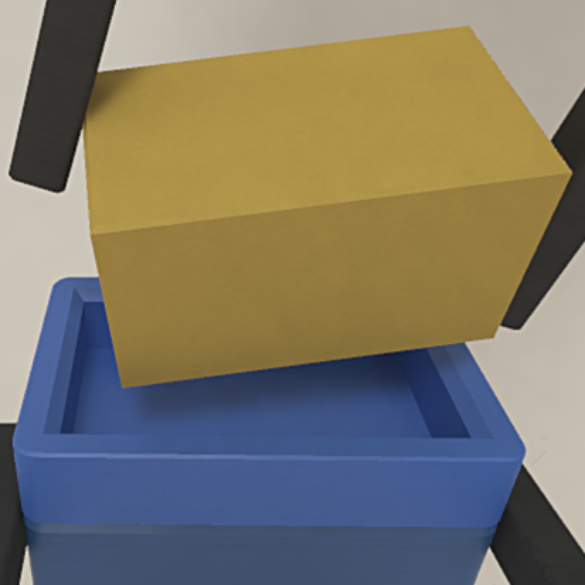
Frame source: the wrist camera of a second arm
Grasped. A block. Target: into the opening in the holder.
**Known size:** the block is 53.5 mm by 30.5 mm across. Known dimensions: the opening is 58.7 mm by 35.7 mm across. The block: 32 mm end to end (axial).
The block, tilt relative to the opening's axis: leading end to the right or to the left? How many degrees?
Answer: right, 1°
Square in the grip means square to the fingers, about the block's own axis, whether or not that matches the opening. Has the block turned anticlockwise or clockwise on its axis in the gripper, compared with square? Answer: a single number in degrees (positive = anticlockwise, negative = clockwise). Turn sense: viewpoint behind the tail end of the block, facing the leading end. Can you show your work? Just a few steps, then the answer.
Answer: Across its leading end, its midline runs from (118, 307) to (450, 264)
Square in the fingers, that would run from (120, 279) to (460, 292)
So it's rolled about 13° anticlockwise
=> 13
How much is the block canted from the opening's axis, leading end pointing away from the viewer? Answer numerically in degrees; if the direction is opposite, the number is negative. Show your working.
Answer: If it were straight, the block would be seen about 60° from end-on
It's seen about 41° from end-on
Its tail end leans 60 - 41 = 19° toward the viewer, so its leading end points away from the viewer
=> 19
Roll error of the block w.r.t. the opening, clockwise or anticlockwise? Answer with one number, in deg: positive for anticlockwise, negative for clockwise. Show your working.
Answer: Across its leading end, its midline runs from (118, 307) to (450, 264)
Matched to the opening, that would run from (118, 293) to (456, 277)
So it's rolled about 6° anticlockwise
=> 6
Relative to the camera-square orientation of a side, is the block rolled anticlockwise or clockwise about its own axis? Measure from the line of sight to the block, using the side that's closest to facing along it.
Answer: anticlockwise
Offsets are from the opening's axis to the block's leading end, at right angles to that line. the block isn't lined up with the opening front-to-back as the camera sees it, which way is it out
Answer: back, away from the camera
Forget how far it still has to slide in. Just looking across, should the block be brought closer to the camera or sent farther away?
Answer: closer
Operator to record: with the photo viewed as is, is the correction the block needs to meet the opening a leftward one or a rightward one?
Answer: Leftward
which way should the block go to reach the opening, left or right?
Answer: left
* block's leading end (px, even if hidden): (285, 285)
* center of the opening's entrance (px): (255, 352)
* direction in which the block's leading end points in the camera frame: [0.06, 0.61, 0.79]
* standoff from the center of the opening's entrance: 10.9 mm
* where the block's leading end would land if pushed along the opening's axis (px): (278, 343)
